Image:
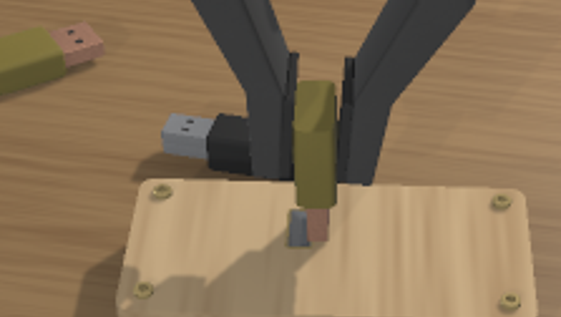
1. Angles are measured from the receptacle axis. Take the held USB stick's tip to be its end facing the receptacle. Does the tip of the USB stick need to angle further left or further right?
Further left
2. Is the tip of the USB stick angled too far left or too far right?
Too far right
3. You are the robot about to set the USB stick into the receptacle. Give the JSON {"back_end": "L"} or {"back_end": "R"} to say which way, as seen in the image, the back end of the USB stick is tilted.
{"back_end": "L"}
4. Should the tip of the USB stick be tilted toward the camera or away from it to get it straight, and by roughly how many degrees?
Toward the camera, 8°
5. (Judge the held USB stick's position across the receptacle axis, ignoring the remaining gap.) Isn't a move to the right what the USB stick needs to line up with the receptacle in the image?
No
